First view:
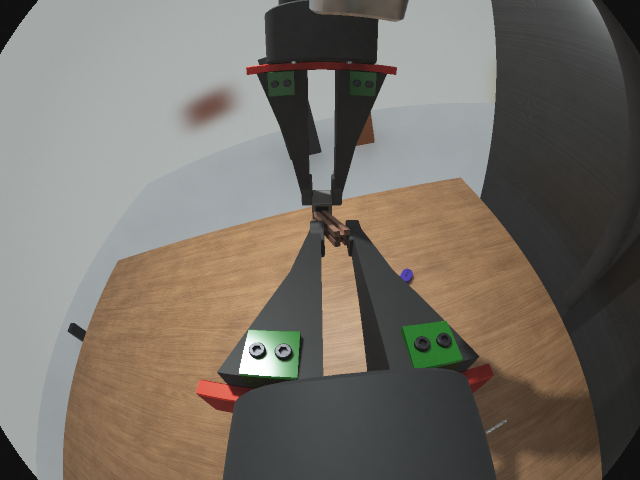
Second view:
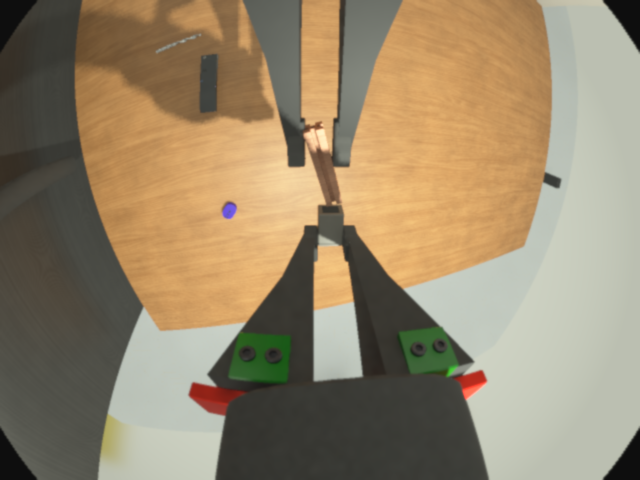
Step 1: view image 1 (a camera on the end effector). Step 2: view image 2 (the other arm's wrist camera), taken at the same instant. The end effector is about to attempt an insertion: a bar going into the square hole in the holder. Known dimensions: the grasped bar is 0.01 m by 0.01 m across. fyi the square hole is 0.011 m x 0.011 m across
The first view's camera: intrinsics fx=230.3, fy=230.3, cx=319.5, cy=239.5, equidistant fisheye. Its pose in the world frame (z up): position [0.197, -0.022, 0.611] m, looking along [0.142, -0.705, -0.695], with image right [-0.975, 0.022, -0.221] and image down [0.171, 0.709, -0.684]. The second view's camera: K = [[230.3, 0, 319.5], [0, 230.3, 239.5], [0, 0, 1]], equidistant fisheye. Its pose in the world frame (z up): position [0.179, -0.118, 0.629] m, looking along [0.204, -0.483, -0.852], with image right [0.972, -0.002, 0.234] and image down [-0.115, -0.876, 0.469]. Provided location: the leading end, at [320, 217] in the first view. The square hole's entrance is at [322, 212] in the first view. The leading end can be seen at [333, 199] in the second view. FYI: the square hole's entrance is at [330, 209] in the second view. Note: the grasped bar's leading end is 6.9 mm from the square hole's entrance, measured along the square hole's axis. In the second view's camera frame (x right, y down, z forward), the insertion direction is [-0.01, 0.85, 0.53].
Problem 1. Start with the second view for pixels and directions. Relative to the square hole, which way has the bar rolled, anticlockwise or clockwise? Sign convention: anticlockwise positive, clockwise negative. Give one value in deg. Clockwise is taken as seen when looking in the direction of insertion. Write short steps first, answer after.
Across its leading end, its midline runs from [326, 201] to [341, 197]
Matched to the square hole, that would run from [326, 201] to [341, 197]
So it's rolled about 0°
Answer: 0
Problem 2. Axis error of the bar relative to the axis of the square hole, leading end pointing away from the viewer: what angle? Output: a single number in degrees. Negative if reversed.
+22
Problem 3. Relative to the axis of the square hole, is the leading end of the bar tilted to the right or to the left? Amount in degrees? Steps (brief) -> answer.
Leading end at [333, 199]
50 mm back along its center line: [313, 129]
If it were straight, that would be at [336, 119]
The difference has a component of 21.2 px to the left
At about 1.89 px/mm, that's 21.2 / 1.89 = 11.2 mm
Its back end leans asin(11.2 / 50) = 13° that way, so its leading end points to the right
Answer: 13° right
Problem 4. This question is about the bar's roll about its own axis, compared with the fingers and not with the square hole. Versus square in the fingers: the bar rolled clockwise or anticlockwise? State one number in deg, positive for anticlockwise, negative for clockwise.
+3
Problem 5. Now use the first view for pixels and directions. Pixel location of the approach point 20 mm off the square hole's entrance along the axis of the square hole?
[322, 227]
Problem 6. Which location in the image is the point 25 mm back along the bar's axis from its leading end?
[329, 225]
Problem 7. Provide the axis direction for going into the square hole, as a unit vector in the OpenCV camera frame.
[-0.01, -0.67, 0.75]
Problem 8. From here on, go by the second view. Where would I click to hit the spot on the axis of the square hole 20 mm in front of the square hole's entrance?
[331, 179]
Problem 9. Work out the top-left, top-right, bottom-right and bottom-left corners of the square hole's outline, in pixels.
[321, 205], [338, 205], [339, 212], [322, 212]
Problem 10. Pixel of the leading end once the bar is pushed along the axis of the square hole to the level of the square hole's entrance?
[333, 209]
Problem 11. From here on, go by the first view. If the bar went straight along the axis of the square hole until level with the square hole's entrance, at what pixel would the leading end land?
[320, 212]
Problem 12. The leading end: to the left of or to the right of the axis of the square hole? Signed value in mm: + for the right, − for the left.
-1.7
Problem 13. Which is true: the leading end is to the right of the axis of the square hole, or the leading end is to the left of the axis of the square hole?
Left
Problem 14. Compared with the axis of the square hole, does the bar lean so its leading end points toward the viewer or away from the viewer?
Away
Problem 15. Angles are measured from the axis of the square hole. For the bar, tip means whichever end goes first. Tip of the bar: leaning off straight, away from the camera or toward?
Away
